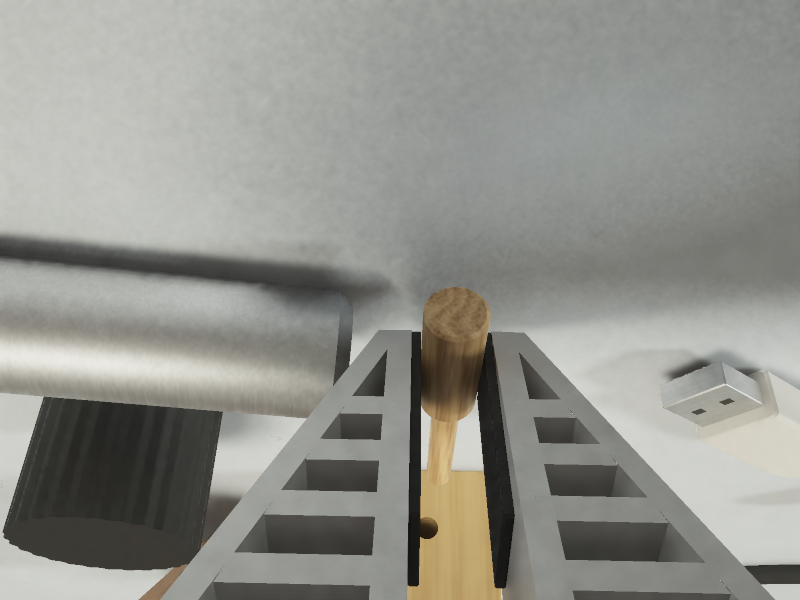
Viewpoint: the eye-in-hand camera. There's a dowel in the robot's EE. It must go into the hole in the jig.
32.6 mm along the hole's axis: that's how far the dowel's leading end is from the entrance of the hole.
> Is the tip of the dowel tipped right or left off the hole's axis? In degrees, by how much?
0°
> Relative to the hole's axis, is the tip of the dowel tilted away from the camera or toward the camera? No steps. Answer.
Toward
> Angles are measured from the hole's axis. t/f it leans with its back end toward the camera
false
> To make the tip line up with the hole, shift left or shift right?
Left
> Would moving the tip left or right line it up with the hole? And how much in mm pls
Left, 1.2 mm
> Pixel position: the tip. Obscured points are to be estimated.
(438, 473)
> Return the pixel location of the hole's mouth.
(426, 527)
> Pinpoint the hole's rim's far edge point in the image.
(428, 516)
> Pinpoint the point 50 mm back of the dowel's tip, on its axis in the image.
(455, 322)
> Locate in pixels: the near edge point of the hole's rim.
(425, 539)
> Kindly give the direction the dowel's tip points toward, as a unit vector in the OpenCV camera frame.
[-0.01, 0.58, 0.82]
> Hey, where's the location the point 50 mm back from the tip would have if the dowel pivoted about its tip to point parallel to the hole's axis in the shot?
(453, 333)
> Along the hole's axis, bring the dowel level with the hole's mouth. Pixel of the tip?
(432, 528)
